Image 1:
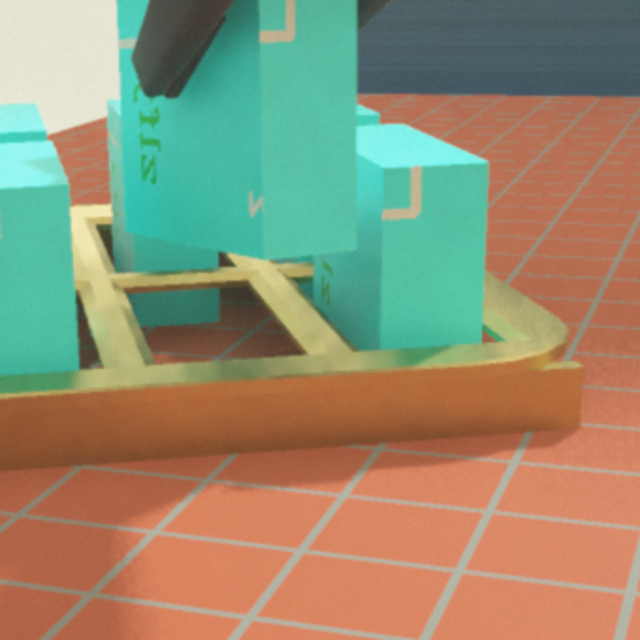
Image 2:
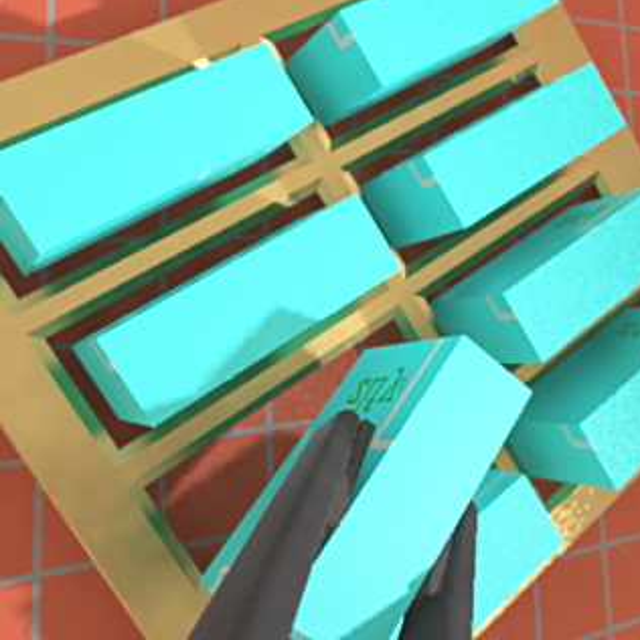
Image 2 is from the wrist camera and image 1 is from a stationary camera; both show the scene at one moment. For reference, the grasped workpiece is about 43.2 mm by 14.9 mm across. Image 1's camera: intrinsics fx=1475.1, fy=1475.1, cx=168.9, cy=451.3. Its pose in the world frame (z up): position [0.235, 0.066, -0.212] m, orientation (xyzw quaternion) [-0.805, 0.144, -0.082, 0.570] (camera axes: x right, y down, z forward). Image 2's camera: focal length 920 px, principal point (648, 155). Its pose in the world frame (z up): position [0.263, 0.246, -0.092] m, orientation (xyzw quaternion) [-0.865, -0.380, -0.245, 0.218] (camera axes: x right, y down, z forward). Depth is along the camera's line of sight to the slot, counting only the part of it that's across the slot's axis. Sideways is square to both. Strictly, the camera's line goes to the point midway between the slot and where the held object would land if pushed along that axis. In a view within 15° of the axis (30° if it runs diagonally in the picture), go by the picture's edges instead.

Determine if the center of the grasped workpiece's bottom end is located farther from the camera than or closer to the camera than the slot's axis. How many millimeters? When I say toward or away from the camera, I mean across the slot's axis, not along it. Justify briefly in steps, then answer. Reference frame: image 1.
Image 1: leading end at (232, 240), slot at (207, 312)
Image 2: leading end at (323, 481), slot at (313, 444)
Let g be the gap along the axis, d the offset away from image 1's camera, and s the offset to the right in image 1
s ≈ 4.0 mm
In image 1 it looks 10.5 mm out along the axis: 0.97 g + 0.25 d = 10.5
In image 2 it looks 3.2 mm out along the axis: 0.3 g + 0.75 d + 0.6 s = 3.2
Solving: g = 11.8 mm, d = -3.6 mm
Final answer: Closer, 3.6 mm
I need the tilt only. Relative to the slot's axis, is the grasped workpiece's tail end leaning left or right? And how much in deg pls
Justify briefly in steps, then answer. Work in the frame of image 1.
Leading end at (232, 240)
30 mm back along its center line: (228, 31)
If it were straight, that would be at (229, 32)
The difference has a component of 0.9 px left
At about 7.0 px/mm, that's 0.9 / 7.0 = 0.1 mm
Its tail end leans asin(0.1 / 30) = 0° that way
Final answer: 0 degrees
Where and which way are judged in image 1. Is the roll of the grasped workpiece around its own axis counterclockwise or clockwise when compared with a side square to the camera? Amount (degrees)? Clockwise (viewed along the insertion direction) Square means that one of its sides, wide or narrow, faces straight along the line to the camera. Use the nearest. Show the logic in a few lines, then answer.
Across its leading end, its midline runs from (188, 245) to (275, 236)
Square to the camera, that would run from (182, 242) to (283, 239)
So it's rolled about 29° counterclockwise
Final answer: Counterclockwise, 29 degrees
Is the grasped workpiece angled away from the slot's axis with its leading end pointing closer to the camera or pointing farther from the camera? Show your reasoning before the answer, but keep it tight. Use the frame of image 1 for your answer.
If it were straight, the grasped workpiece would be seen about 78° from end-on
It's seen about 83° from end-on
Its tail end leans 83 - 78 = 5° farther from the camera, so its leading end points closer to the camera
Final answer: Closer
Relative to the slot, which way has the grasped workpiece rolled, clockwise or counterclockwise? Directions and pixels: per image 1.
Counterclockwise
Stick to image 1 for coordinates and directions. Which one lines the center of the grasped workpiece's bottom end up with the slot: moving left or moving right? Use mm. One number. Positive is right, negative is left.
-4.0
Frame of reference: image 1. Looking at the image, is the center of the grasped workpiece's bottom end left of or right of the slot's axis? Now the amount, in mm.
Right, 4.0 mm
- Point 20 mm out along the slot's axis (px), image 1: (204, 182)
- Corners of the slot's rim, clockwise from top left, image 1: (121, 280), (247, 273), (312, 350), (157, 360)
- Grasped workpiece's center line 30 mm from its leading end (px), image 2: (402, 489)
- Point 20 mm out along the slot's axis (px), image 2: (350, 451)
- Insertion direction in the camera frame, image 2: [-0.59, 0.19, 0.78]
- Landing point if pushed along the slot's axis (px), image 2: (302, 475)
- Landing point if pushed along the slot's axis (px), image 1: (234, 317)
